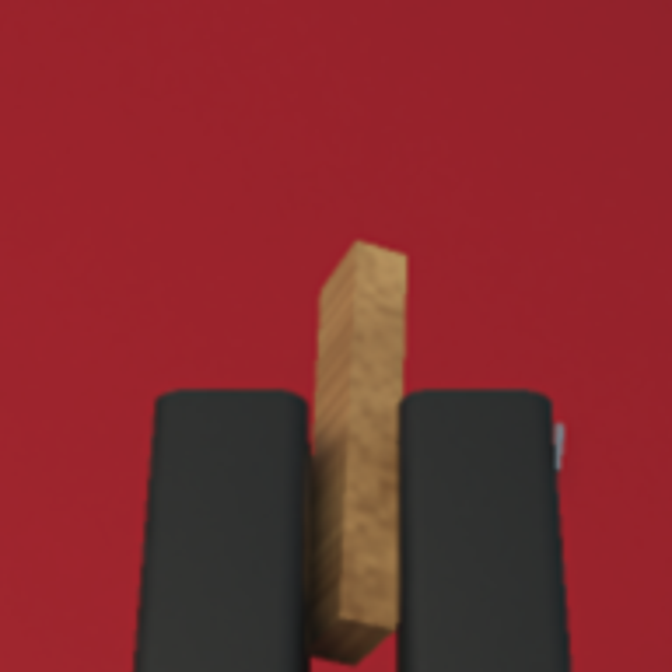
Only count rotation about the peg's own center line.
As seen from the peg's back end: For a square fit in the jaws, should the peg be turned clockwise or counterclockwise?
counterclockwise

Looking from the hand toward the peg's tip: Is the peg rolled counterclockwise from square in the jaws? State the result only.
no

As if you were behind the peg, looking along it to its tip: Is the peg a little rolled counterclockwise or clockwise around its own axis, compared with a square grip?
clockwise

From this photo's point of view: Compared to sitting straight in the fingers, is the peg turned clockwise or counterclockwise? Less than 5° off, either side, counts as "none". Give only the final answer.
clockwise
